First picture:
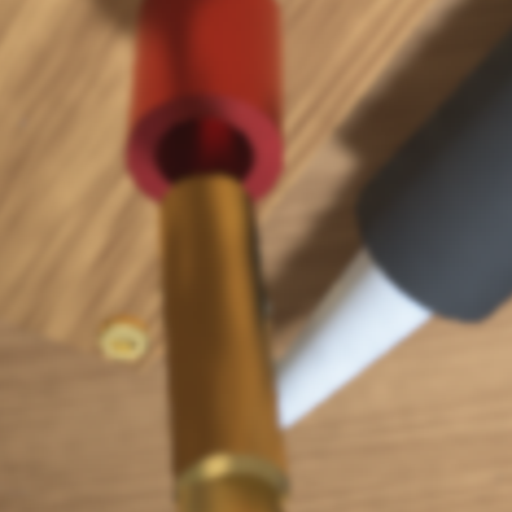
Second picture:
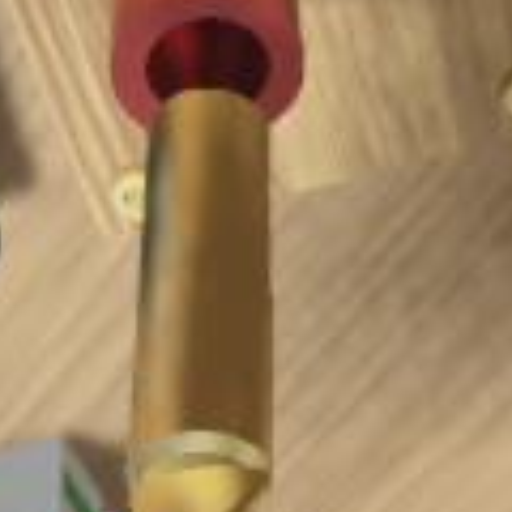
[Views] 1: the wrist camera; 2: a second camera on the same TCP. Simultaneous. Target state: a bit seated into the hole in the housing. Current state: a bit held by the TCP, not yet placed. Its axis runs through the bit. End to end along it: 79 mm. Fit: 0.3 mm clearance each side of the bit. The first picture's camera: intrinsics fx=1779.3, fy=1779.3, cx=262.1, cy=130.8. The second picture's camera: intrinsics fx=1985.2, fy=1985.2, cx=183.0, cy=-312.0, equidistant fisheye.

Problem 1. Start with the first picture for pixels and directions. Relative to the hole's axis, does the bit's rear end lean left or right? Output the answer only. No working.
Right

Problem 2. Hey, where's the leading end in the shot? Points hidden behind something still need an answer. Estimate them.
[205, 207]

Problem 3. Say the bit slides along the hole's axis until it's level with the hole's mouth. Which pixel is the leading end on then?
[207, 157]

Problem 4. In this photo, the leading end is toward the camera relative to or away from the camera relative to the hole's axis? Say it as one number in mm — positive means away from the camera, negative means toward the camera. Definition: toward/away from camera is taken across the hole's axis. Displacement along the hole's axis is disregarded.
0.0

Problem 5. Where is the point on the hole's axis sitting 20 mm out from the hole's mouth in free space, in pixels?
[198, 302]

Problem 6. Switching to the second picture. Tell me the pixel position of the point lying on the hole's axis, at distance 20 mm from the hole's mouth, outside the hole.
[219, 231]

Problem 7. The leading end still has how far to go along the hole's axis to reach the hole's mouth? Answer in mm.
7.3 mm

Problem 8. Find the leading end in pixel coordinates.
[208, 127]

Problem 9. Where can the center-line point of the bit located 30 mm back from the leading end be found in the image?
[201, 425]

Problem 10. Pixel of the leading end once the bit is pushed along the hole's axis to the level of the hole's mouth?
[205, 71]

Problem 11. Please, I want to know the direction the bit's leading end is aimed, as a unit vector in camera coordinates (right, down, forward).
[0.03, -0.48, 0.88]

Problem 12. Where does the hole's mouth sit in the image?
[208, 69]

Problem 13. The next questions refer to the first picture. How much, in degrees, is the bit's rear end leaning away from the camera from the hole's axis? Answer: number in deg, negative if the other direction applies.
-0.5

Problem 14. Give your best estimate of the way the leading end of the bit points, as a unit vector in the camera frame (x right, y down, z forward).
[-0.09, -0.62, 0.78]

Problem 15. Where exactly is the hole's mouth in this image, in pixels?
[204, 157]

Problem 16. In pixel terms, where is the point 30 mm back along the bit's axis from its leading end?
[228, 451]

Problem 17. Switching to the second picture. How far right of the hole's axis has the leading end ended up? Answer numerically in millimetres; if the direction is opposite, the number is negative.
-0.2
